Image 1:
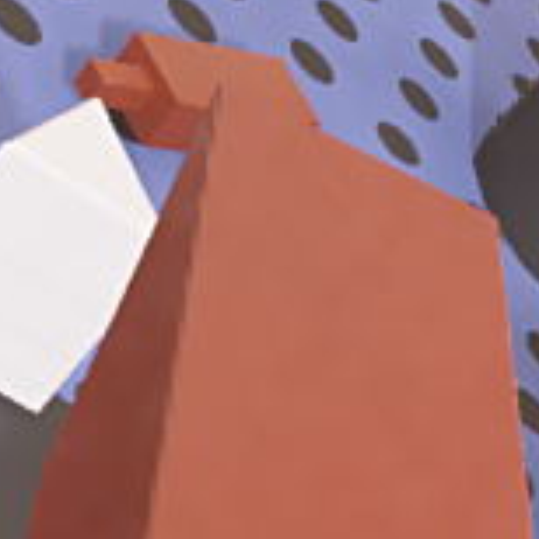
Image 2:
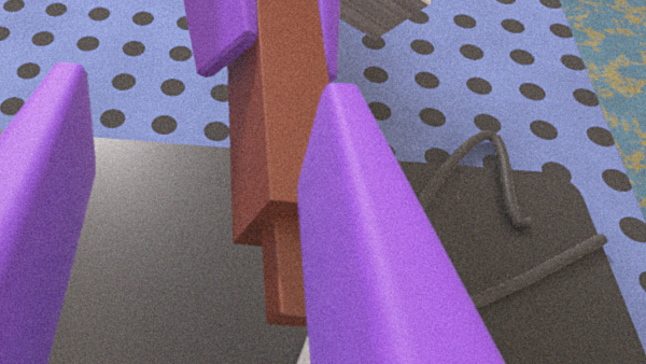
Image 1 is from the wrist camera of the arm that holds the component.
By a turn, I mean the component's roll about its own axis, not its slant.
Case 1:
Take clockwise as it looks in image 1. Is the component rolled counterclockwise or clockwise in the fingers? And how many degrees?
22.0 deg clockwise
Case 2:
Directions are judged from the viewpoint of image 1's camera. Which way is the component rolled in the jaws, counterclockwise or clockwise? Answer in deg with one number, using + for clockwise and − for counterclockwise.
22.0
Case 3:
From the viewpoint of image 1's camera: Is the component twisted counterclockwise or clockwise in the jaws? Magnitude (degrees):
22.0 deg clockwise
